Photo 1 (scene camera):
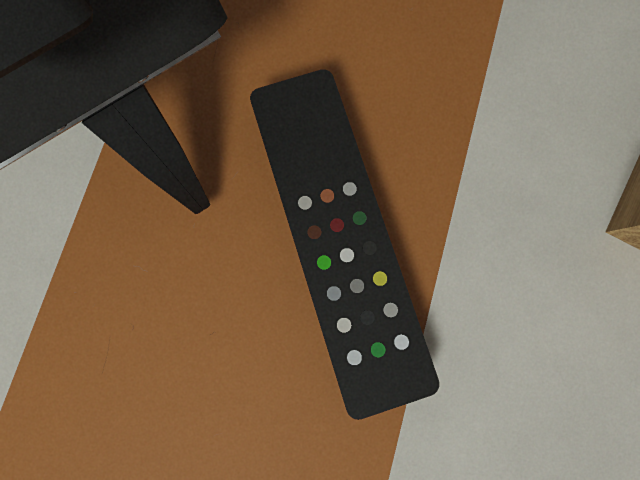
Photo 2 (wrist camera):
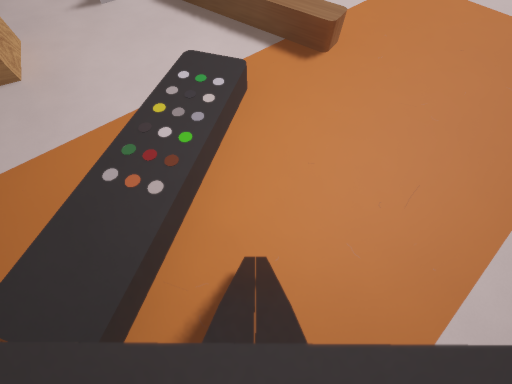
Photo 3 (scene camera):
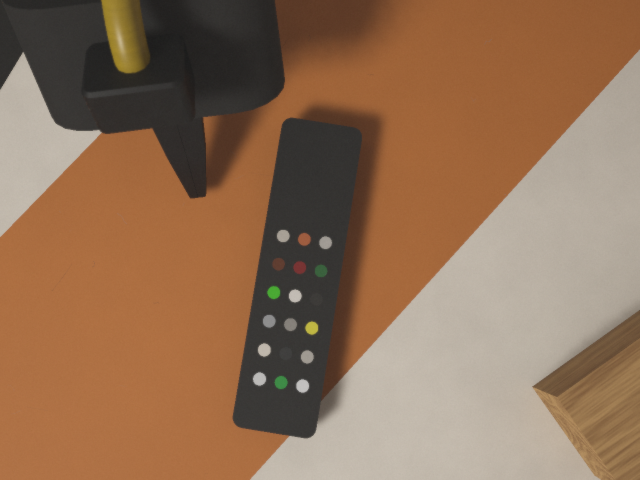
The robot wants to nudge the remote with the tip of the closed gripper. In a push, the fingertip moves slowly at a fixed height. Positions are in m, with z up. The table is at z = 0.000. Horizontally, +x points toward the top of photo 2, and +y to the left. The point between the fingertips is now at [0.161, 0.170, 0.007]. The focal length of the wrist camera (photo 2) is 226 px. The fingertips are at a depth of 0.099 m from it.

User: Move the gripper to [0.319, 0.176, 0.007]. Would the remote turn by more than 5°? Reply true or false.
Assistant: false

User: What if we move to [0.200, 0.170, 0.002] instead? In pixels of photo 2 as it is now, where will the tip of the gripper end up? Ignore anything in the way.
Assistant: [255, 190]
